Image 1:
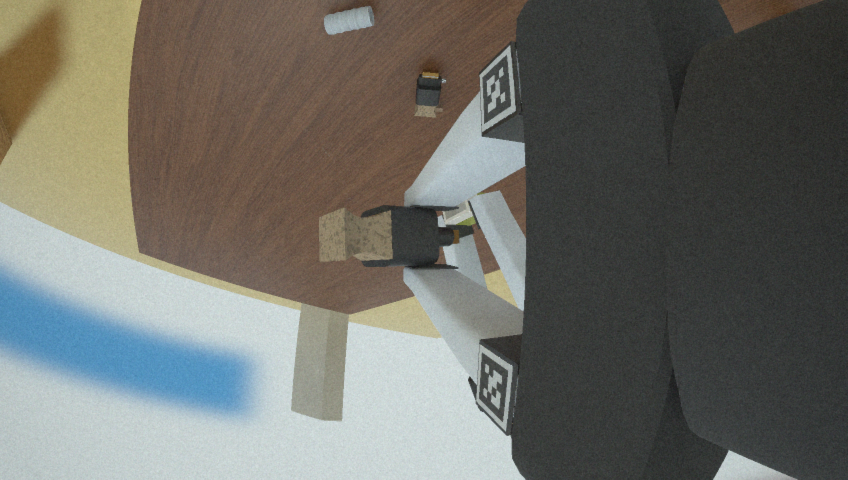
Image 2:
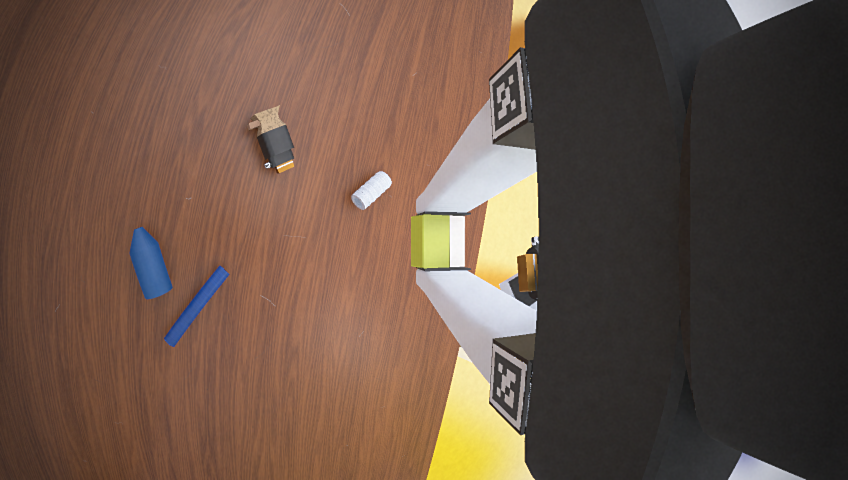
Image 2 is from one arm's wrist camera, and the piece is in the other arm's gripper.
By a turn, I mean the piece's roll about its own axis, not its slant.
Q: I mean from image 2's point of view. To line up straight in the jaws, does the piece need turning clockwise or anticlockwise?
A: anticlockwise

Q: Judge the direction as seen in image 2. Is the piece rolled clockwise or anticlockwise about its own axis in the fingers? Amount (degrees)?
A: 5 degrees clockwise

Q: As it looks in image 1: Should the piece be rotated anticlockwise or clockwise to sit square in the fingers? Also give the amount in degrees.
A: 5 degrees clockwise

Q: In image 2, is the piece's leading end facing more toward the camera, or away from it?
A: toward
